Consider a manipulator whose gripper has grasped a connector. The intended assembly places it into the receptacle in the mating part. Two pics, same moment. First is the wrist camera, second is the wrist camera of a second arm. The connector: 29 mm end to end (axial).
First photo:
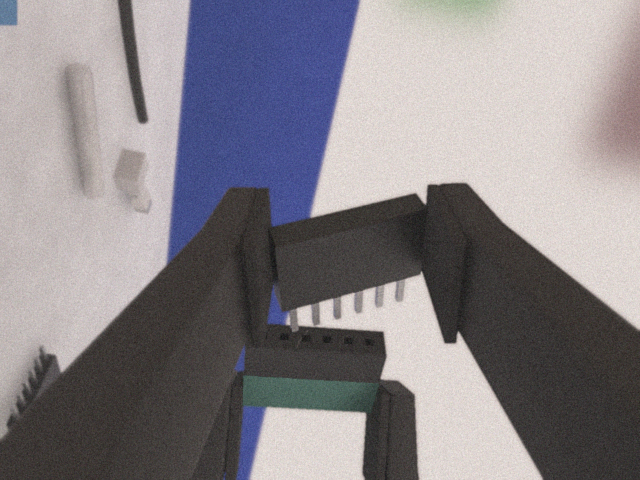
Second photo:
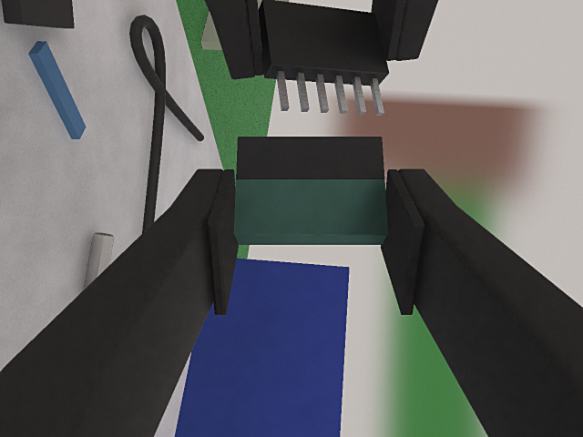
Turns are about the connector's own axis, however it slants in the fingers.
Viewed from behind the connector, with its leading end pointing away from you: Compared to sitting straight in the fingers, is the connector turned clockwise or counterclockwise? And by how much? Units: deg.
19° counterclockwise
